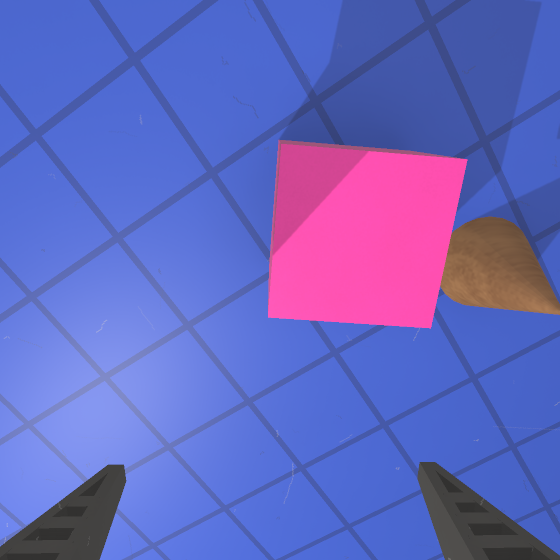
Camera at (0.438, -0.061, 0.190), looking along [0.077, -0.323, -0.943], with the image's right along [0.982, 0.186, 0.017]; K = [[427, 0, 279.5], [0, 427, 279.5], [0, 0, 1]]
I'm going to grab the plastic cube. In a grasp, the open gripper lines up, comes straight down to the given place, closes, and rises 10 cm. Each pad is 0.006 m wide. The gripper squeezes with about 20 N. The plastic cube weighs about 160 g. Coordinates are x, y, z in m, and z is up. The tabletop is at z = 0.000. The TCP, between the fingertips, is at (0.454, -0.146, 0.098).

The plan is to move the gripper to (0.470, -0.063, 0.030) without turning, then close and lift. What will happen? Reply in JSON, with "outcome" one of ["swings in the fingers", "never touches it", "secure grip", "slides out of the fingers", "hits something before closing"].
{"outcome": "secure grip"}

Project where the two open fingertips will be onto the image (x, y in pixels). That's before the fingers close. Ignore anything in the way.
(248, 152) and (466, 153)
